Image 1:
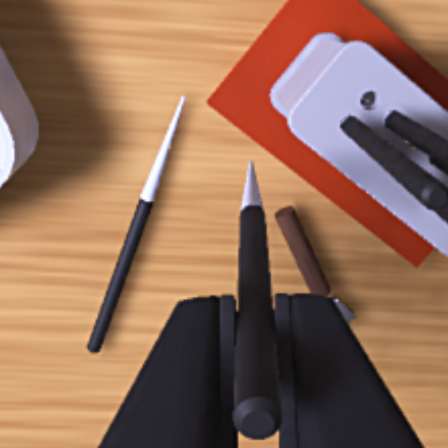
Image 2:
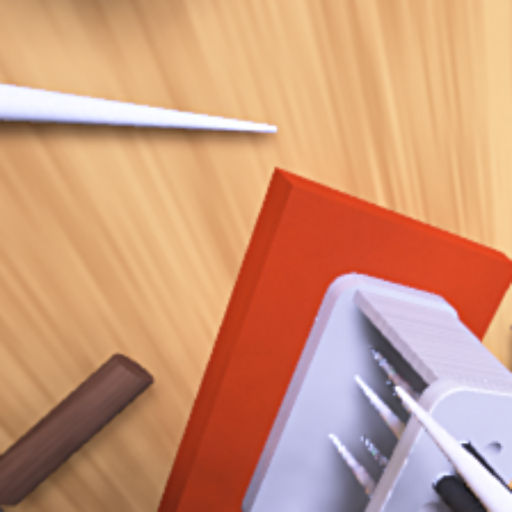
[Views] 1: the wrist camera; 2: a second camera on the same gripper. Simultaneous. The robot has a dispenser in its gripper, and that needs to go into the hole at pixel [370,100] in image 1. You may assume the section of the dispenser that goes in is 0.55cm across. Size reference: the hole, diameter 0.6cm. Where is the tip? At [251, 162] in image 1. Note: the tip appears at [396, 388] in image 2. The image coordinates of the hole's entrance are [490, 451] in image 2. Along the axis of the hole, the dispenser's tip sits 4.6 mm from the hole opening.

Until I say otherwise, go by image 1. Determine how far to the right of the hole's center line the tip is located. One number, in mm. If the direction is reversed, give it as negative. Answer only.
-36.3

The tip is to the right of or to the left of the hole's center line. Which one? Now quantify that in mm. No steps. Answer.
36.3 mm left

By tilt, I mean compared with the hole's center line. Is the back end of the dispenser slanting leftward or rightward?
It slants leftward.

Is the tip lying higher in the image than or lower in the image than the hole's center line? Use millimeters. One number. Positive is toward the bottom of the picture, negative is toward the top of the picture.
17.2
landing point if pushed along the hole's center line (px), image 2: [384, 374]
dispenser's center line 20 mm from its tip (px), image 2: [450, 447]
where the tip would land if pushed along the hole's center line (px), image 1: [249, 158]
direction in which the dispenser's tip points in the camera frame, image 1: [0.00, -0.22, 0.98]
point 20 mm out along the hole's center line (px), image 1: [391, 113]
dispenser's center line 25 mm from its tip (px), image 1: [251, 189]

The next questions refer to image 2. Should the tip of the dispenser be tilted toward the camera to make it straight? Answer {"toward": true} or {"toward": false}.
{"toward": true}
